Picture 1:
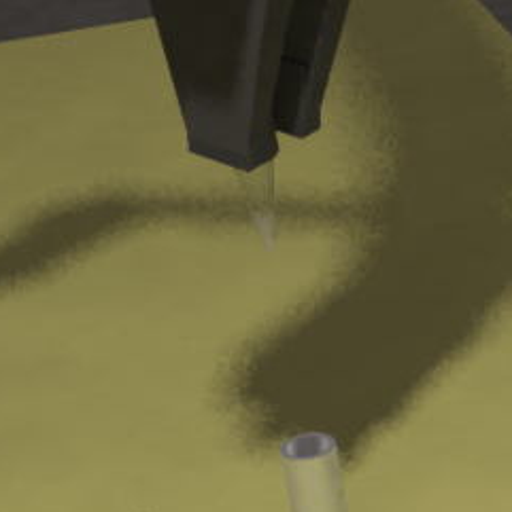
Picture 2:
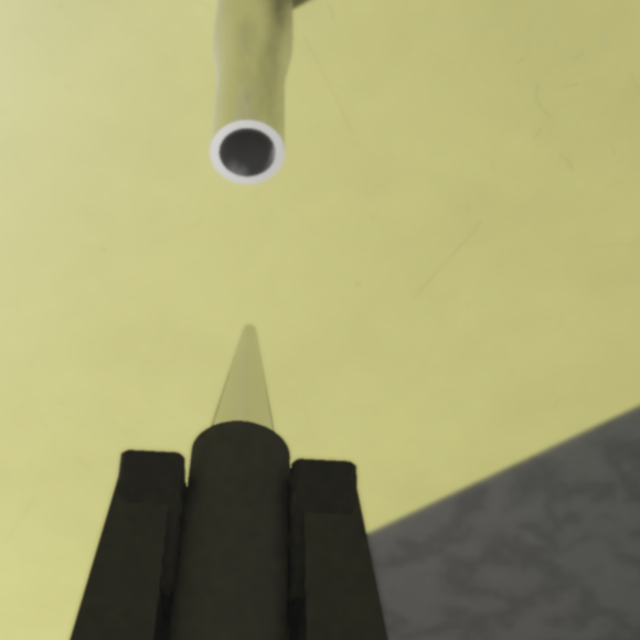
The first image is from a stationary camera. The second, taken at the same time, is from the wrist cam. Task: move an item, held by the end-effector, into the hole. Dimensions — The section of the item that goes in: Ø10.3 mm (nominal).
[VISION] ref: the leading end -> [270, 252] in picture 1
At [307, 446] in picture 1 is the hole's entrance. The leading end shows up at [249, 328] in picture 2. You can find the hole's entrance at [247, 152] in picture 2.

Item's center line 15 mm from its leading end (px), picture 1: [259, 195]
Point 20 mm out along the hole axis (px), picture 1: [295, 378]
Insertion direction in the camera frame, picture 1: [0.09, 0.83, 0.56]
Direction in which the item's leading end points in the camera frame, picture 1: [0.09, 0.81, 0.57]
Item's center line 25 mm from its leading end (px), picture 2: [240, 451]
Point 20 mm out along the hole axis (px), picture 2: [244, 211]
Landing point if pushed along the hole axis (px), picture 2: [256, 145]
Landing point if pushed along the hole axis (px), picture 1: [306, 442]

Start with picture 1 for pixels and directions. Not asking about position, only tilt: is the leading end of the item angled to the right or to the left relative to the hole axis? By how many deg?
1° right

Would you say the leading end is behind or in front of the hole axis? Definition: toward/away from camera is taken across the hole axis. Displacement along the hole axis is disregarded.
Behind
